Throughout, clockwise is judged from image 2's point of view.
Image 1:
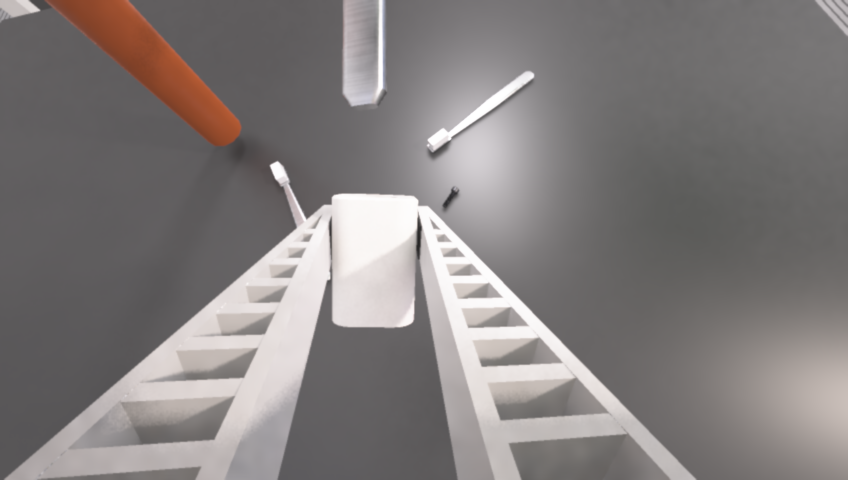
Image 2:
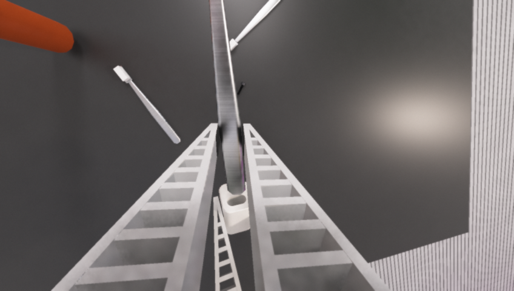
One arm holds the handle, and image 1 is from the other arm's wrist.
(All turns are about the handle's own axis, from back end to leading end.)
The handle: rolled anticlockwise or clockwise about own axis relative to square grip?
clockwise
